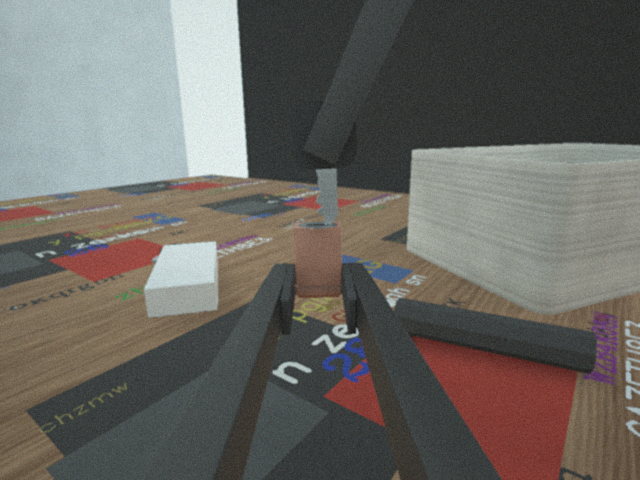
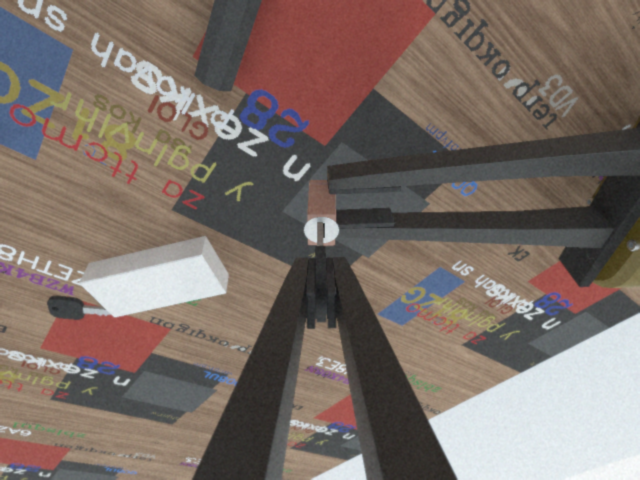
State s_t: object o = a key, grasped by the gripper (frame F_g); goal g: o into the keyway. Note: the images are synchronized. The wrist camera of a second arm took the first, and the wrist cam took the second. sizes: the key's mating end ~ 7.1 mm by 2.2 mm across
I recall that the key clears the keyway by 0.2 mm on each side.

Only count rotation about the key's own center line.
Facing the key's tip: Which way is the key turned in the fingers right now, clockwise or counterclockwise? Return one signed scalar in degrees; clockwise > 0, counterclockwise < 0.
0
